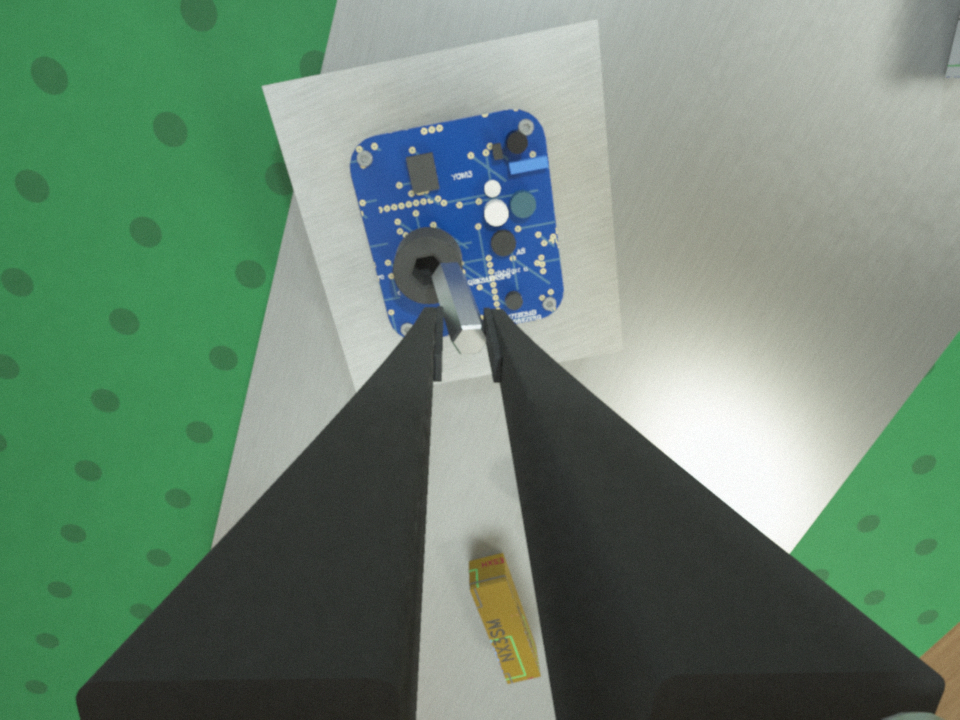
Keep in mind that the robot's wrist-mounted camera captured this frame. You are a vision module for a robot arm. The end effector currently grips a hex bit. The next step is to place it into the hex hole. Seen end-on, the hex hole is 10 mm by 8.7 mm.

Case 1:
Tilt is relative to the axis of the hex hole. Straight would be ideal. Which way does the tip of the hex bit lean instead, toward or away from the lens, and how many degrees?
Toward the lens, 11°
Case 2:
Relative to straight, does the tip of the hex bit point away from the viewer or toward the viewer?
toward
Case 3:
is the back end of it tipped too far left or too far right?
right
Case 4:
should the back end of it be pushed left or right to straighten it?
left
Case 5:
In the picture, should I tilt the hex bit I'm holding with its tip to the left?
No
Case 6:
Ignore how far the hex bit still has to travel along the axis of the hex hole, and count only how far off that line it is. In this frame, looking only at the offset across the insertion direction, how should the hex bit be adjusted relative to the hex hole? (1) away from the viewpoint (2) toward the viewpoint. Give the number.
1
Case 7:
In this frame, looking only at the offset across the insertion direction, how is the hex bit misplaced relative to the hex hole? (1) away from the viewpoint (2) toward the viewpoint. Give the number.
2
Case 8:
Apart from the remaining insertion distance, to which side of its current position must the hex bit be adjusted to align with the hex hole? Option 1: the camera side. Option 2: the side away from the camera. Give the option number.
2
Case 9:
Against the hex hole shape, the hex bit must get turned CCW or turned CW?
CCW
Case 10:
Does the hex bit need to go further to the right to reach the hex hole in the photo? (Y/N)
N
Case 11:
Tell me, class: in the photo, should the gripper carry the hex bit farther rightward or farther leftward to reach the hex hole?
It should carry it farther leftward.
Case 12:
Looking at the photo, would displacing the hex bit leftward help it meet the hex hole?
Yes
